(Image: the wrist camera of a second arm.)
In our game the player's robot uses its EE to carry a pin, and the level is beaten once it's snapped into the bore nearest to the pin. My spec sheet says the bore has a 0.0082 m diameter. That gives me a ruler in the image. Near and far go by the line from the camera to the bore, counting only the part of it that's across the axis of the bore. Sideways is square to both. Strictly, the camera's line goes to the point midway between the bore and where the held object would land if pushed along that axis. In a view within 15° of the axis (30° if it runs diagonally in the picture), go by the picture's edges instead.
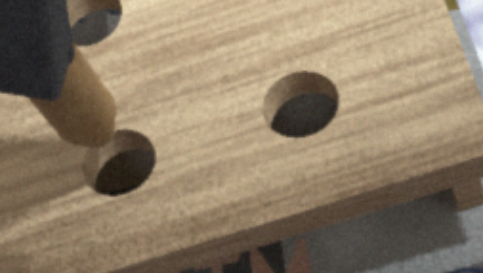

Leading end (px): [97, 131]
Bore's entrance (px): [118, 162]
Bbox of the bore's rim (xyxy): [82, 129, 155, 196]
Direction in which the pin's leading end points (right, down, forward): [0.31, 0.42, 0.86]
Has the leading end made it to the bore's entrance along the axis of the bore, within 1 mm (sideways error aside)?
No
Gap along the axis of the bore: 4 mm
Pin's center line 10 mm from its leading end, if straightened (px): [67, 81]
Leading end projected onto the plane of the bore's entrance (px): [108, 149]
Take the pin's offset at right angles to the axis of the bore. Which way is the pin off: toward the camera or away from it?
Away from the camera, 2 mm.
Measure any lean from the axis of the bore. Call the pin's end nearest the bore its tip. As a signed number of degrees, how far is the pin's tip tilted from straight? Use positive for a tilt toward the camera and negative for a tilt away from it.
-4°
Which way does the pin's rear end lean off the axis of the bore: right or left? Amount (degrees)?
Left, 3°
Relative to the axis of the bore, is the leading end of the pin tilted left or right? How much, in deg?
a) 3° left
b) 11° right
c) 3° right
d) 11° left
c
